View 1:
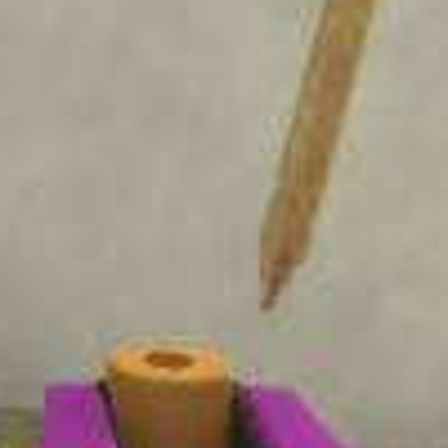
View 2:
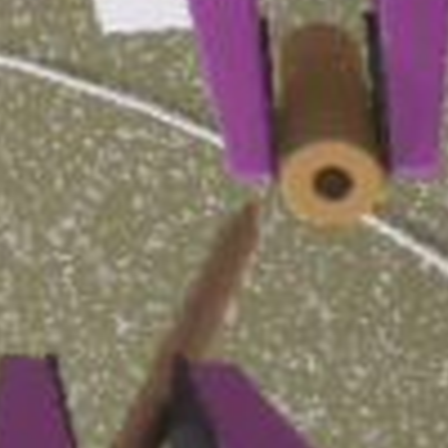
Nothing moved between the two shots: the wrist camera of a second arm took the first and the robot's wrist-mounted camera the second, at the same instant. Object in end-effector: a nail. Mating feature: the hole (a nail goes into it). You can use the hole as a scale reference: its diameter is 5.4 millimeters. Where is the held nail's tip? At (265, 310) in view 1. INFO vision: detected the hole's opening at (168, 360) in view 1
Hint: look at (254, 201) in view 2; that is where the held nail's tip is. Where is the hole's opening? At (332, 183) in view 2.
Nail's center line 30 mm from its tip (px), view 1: (337, 45)
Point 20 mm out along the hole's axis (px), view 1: (170, 183)
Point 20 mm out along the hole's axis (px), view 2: (340, 257)
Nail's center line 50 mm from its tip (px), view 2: (143, 431)
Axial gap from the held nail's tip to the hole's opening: 6.1 mm
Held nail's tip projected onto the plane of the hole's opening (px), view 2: (253, 180)
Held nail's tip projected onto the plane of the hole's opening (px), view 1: (264, 365)

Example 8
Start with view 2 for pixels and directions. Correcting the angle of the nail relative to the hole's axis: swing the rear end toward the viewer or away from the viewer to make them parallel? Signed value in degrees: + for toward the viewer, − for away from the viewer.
3

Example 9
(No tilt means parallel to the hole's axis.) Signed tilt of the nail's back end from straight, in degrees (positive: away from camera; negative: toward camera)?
+3°

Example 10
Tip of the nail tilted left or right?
Right

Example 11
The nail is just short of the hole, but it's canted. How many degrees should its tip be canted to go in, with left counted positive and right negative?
+14°

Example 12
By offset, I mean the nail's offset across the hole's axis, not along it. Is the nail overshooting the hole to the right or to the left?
left

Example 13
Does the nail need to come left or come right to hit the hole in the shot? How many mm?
Right, 10.1 mm

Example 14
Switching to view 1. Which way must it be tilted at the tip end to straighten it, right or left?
right

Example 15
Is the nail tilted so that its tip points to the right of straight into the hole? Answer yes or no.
no
